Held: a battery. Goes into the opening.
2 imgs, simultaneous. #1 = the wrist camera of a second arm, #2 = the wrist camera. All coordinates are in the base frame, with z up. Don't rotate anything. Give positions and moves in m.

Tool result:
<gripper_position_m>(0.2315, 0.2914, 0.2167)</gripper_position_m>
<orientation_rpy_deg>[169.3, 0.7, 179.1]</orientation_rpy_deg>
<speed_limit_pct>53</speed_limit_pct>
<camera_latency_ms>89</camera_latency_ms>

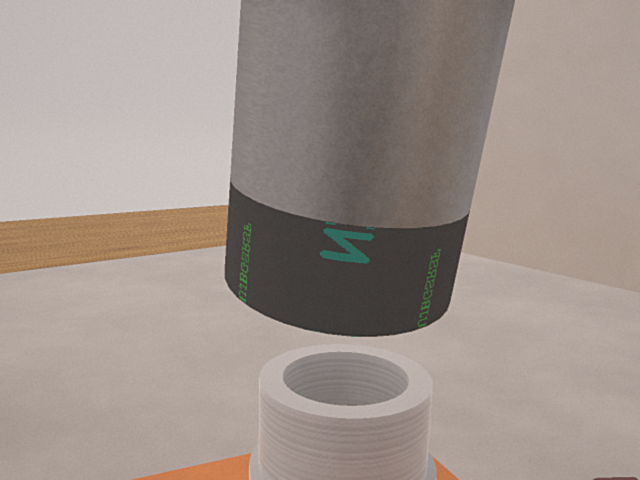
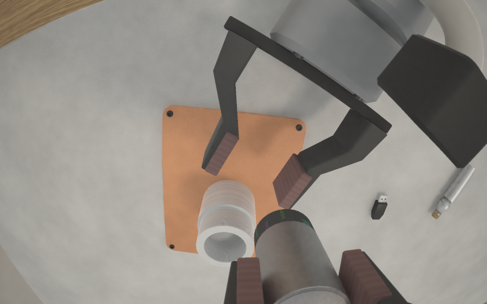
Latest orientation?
[169.3, 0.7, 179.1]
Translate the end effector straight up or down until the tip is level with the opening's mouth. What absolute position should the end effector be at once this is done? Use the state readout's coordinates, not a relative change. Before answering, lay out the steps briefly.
Now at (0.2315, 0.2914, 0.2167)
Move by (0.0000, 0.0000, -0.0338)
x: 0.2315 + 0.0000 = 0.2315
y: 0.2914 + 0.0000 = 0.2914
z: 0.2167 - 0.0338 = 0.1829
Final answer: (0.2315, 0.2914, 0.1829)
